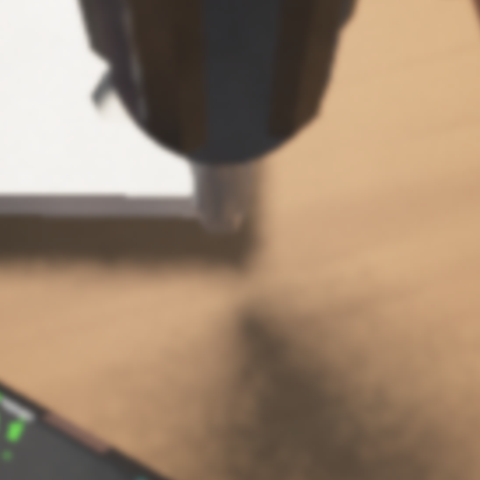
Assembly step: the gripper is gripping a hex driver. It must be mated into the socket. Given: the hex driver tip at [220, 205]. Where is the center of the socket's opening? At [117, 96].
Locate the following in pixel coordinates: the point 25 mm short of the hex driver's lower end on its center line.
[220, 158]
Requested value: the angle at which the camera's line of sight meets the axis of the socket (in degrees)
9.1
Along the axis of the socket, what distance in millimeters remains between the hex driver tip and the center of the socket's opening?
Hard to tell when looking along the axis: probably 8 to 30 mm. A side view would settle it.
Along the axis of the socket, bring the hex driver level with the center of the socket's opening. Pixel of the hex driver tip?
[220, 214]
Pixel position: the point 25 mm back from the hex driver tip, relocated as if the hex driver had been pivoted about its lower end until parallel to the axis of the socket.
[220, 184]
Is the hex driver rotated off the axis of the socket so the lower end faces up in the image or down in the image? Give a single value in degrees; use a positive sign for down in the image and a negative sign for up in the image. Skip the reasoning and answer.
+6.0
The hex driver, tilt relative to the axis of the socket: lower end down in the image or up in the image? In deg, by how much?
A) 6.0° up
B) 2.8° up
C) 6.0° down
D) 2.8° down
C
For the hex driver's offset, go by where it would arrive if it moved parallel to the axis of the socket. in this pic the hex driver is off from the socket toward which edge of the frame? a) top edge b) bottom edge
b
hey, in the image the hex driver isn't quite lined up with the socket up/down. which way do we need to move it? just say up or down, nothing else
up
